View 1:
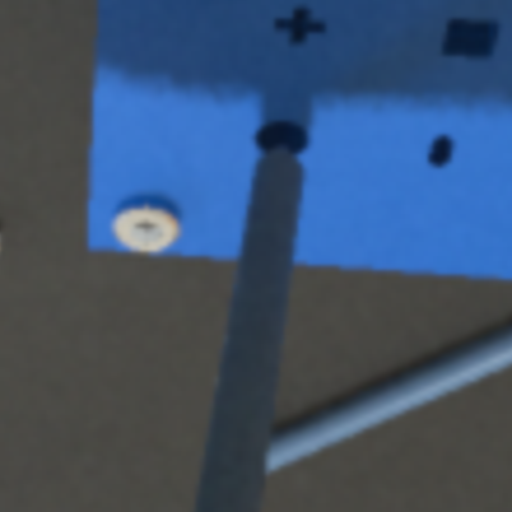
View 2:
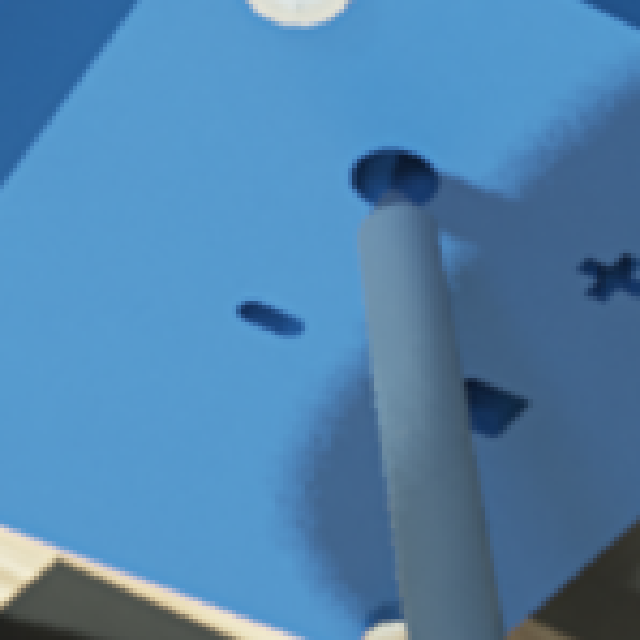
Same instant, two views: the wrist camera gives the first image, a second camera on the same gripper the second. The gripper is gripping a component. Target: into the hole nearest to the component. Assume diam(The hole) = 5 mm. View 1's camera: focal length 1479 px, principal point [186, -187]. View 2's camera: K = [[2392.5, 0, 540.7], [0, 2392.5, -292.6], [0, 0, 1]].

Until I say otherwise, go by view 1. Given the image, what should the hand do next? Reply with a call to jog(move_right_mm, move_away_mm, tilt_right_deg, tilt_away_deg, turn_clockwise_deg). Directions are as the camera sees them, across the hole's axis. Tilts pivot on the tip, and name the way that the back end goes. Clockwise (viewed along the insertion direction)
jog(0.0, 0.0, 6, 9, 0)
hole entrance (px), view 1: [282, 139]
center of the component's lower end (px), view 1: [282, 150]
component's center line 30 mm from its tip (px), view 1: [240, 429]
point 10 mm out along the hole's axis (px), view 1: [283, 231]
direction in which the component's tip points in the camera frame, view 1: [0.16, -0.46, 0.87]
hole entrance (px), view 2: [394, 179]
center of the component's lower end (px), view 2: [392, 197]
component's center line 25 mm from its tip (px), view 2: [449, 597]
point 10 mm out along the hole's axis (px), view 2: [377, 327]
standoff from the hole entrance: 1.2 mm
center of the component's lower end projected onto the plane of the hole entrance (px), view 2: [394, 180]
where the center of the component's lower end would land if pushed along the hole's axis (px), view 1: [282, 139]
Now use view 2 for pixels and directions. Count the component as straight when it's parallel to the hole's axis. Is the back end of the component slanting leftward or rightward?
It slants rightward.
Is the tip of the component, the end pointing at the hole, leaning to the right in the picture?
No
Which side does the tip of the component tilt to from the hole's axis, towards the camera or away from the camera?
away
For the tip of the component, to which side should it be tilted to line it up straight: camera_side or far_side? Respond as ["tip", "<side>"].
["tip", "camera_side"]
